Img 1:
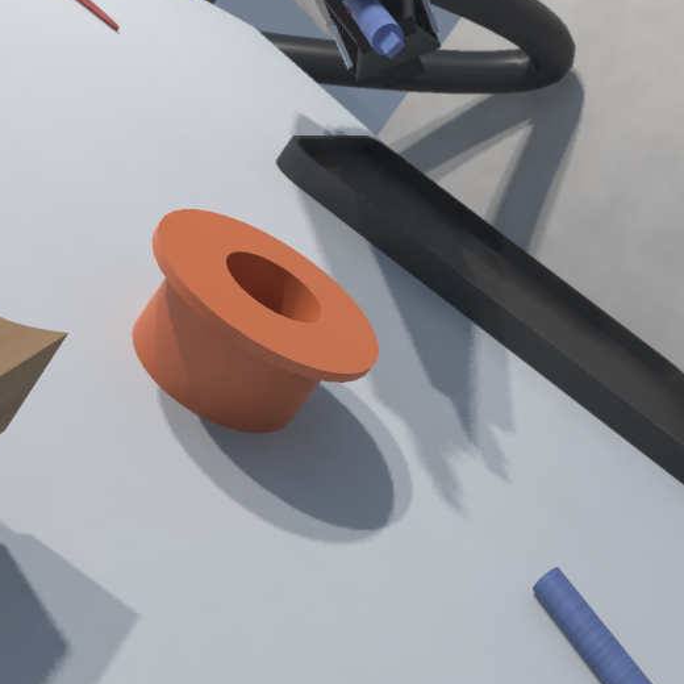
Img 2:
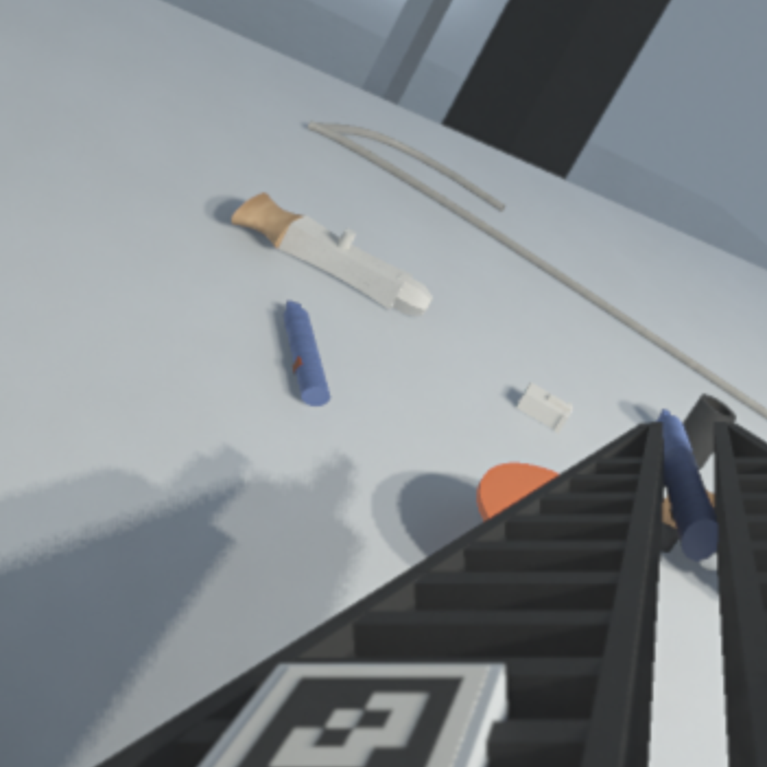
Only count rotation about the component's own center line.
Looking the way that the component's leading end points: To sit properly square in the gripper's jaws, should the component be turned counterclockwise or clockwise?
counterclockwise
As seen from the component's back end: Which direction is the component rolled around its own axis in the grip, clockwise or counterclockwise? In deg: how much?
clockwise, 23°
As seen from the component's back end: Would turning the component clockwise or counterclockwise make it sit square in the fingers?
counterclockwise
